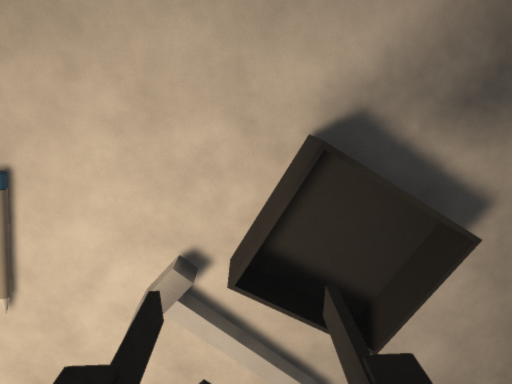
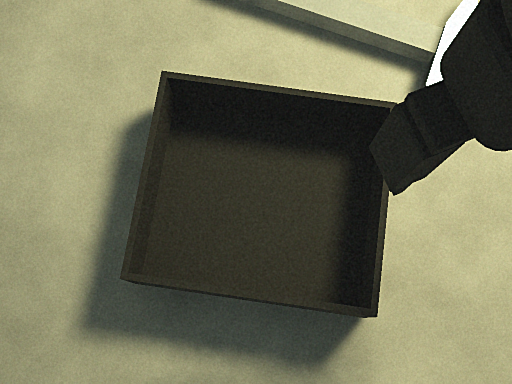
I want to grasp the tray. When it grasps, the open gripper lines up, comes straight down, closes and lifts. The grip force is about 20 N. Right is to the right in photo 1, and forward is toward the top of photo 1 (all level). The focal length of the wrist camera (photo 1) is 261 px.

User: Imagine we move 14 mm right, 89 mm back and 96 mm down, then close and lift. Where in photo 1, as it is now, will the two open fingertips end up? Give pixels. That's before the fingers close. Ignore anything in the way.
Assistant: (224, 308) and (301, 306)

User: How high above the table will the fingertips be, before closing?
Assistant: 20 mm

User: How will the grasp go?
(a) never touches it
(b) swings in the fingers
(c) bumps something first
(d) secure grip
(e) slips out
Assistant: c

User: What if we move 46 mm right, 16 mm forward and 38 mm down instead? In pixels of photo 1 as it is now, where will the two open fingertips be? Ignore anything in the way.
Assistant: (266, 227) and (389, 224)

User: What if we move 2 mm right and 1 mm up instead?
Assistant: (166, 307) and (329, 302)

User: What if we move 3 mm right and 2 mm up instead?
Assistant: (167, 309) and (332, 304)

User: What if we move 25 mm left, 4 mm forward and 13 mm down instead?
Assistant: (114, 278) and (263, 274)

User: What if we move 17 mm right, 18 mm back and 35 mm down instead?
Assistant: (215, 285) and (333, 282)

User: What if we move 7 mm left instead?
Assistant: (144, 305) and (306, 300)
